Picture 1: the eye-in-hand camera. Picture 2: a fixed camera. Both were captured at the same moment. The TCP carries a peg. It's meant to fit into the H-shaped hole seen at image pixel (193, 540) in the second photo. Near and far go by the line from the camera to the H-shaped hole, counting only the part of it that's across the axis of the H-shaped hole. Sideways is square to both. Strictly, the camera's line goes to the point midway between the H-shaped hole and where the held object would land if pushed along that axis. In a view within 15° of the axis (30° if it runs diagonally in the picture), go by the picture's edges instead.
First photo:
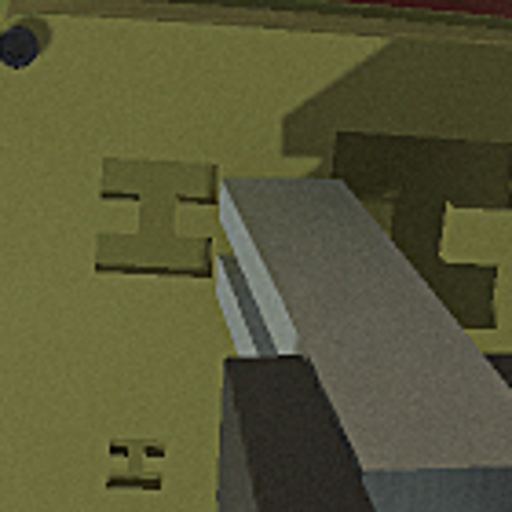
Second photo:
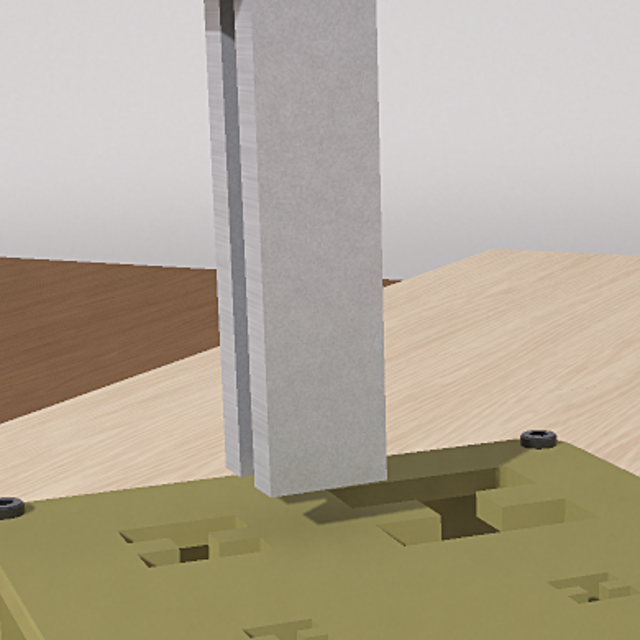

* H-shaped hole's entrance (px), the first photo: (158, 218)
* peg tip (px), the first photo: (278, 236)
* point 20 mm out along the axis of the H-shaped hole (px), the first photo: (169, 257)
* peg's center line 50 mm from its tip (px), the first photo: (347, 361)
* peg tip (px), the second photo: (304, 473)
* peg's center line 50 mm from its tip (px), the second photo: (292, 129)
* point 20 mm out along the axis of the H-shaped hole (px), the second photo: (186, 406)
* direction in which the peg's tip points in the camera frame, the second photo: [0.04, 0.96, 0.26]
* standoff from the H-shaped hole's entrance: 7.7 mm
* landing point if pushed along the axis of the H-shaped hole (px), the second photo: (306, 523)
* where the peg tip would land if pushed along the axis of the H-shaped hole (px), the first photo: (270, 222)
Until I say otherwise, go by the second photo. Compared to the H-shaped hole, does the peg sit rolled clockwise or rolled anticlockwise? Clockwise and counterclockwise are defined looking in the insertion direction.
anticlockwise
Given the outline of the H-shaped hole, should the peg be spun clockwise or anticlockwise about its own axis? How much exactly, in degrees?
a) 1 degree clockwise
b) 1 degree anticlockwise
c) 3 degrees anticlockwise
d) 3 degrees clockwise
d
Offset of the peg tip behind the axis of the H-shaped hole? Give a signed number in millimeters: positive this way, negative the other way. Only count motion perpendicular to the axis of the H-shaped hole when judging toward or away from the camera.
5.6
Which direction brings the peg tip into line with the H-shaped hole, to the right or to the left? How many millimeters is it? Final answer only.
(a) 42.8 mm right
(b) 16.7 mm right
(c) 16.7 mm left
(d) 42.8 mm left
c
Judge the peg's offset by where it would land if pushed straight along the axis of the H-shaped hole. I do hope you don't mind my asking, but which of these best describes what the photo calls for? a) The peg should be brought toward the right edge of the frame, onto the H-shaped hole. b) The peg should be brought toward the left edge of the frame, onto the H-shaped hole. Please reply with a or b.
b
